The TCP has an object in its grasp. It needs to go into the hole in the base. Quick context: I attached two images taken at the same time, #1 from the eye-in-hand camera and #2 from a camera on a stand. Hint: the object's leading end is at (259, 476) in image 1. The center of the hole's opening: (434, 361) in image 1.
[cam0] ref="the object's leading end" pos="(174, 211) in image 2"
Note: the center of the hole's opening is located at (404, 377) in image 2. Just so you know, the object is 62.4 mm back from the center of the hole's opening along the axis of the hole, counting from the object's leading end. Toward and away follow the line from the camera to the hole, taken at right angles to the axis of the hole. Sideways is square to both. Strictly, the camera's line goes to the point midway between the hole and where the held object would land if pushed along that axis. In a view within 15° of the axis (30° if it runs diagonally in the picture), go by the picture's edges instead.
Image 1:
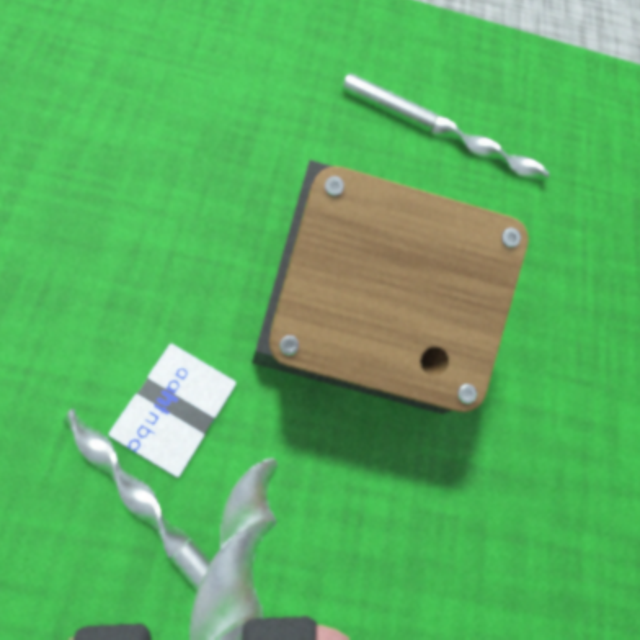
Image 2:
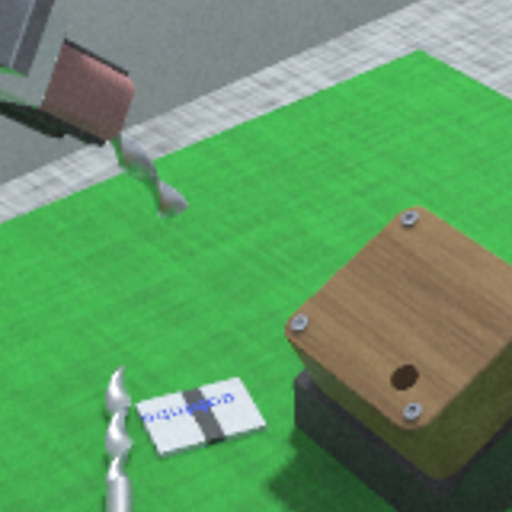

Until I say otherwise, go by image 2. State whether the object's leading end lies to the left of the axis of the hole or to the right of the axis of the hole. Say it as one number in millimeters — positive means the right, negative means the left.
-27.4

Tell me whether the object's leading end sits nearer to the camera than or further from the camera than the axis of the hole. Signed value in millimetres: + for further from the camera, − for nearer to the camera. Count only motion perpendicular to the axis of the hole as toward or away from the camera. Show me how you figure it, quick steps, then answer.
Image 2: leading end at (174, 211), hole at (404, 377)
Image 1: leading end at (259, 476), hole at (434, 361)
Let g be the gap along the axis, d the offset away from image 2's camera, and s the offset to the right in image 2
s ≈ -27.4 mm
In image 2 it looks 65.9 mm out along the axis: 0.64 g + 0.77 d + 0.03 s = 65.9
In image 1 it looks -10.1 mm out along the axis: 0.3 g - 0.94 d - 0.14 s = -10.1
Solving: g = 62.4 mm, d = 34.8 mm
Answer: 34.8

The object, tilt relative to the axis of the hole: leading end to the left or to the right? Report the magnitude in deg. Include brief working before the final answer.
Leading end at (174, 211)
20 mm back along its center line: (136, 164)
If it were straight, that would be at (142, 162)
The difference has a component of 6.2 px to the left
At about 4.06 px/mm, that's 6.2 / 4.06 = 1.5 mm
Its rear end leans asin(1.5 / 20) = 4° that way, so its leading end points to the right
Answer: Right, 4°
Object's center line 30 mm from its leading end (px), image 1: (232, 594)
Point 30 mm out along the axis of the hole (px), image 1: (467, 388)
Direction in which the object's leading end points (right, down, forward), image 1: [-0.01, -0.07, 1.00]
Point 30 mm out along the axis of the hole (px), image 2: (365, 311)
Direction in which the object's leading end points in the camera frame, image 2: [0.40, 0.63, 0.66]
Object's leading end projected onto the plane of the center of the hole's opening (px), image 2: (266, 350)
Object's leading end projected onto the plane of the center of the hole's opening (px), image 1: (269, 384)
